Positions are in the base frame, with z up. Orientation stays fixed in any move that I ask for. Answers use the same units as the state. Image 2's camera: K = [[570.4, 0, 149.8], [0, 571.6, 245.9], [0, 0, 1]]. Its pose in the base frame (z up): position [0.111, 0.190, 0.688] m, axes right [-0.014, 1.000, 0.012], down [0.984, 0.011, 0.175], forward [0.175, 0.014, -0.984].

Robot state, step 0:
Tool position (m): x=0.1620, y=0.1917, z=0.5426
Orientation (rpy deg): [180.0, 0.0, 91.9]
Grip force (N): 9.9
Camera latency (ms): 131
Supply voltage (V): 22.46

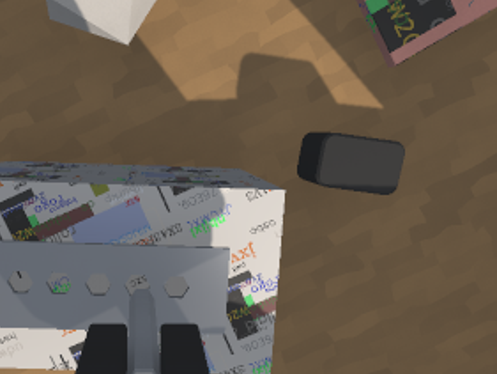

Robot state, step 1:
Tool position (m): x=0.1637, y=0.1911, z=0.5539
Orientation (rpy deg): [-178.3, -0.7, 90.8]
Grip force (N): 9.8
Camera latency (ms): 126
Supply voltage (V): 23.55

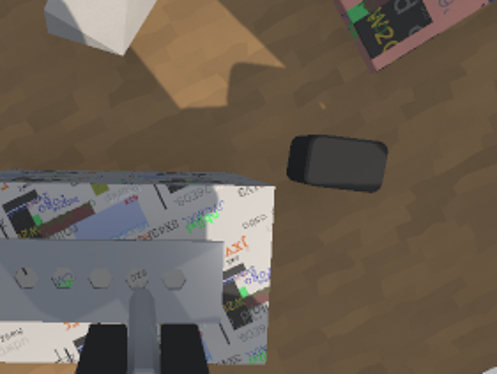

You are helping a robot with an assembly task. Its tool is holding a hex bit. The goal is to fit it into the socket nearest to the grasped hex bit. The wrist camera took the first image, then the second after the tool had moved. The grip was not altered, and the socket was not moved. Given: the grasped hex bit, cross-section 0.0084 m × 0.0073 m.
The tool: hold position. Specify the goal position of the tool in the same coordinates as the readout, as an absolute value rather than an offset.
x=0.1637, y=0.1911, z=0.5539
